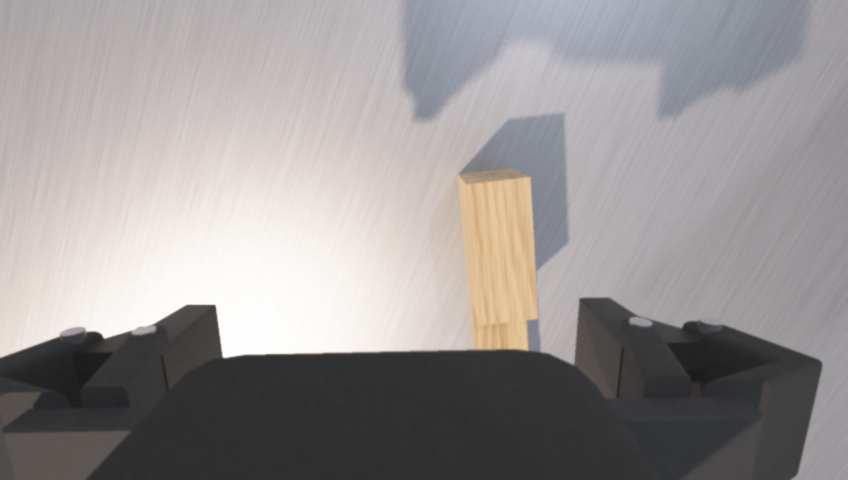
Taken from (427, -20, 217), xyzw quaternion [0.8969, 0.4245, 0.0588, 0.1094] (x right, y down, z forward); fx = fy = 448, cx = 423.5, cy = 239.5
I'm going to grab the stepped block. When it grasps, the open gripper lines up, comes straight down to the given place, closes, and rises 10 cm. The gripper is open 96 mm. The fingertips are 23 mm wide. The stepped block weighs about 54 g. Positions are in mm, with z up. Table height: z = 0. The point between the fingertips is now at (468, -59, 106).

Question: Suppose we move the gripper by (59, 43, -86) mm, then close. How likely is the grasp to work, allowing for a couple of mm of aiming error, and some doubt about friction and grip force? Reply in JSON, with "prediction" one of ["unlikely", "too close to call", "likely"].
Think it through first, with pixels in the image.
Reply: Open fingertips: (455, 293) and (659, 290)
Their height above the table: 20 mm
Way in: clear.
The fingers overlap it by 19 mm from their tips.
Width at the pads: 25 mm
Once gripped, the pads press on it head-on.
Weight: about 54 g
Center of mass: (498, 288), 1 mm horizontally from the middle of where it's gripped
The pads can hold that.
Answer: {"prediction": "likely"}
